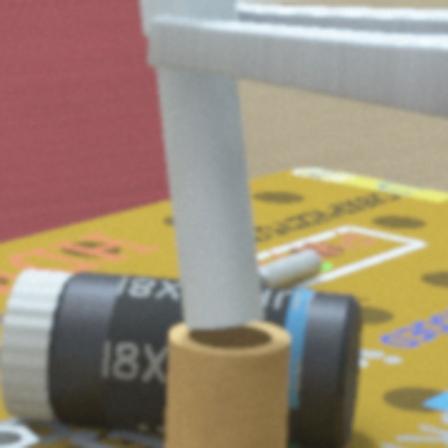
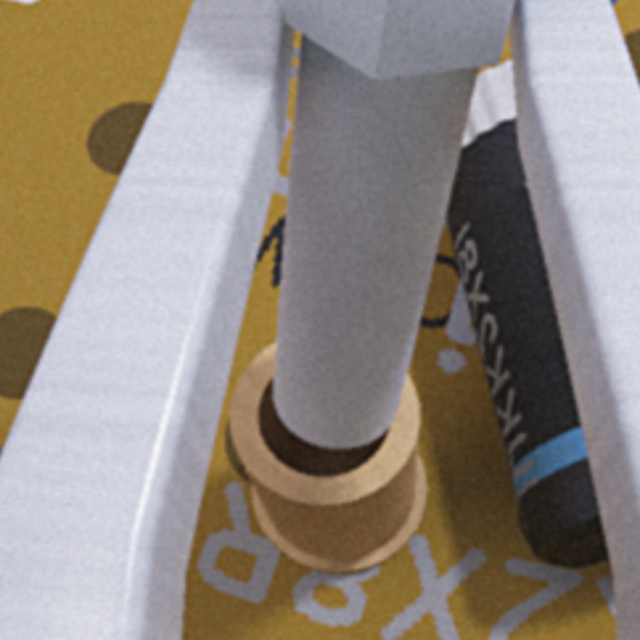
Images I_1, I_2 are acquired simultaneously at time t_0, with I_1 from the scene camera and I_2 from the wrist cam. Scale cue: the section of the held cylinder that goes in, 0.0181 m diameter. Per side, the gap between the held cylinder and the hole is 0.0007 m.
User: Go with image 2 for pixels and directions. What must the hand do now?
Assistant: Swing the held cylinder's rear end 10° left and 11° closer to the camera, pivoting on its bottom. Shift the held cylinder 2.2 mm left and 1.8 mm closer to the camera. Then slide it straight in.
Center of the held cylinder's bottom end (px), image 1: (224, 322)
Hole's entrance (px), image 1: (230, 336)
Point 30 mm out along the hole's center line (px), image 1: (235, 209)
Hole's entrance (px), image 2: (324, 414)
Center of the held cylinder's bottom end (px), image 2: (336, 394)
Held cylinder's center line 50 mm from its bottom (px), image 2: (376, 139)
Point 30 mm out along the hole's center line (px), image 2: (307, 328)
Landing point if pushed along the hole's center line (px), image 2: (337, 400)
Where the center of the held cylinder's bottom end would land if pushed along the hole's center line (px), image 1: (224, 332)
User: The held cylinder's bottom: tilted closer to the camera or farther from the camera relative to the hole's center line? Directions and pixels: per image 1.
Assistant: Closer
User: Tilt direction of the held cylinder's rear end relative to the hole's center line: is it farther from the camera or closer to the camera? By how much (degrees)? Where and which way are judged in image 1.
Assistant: Farther, 11°
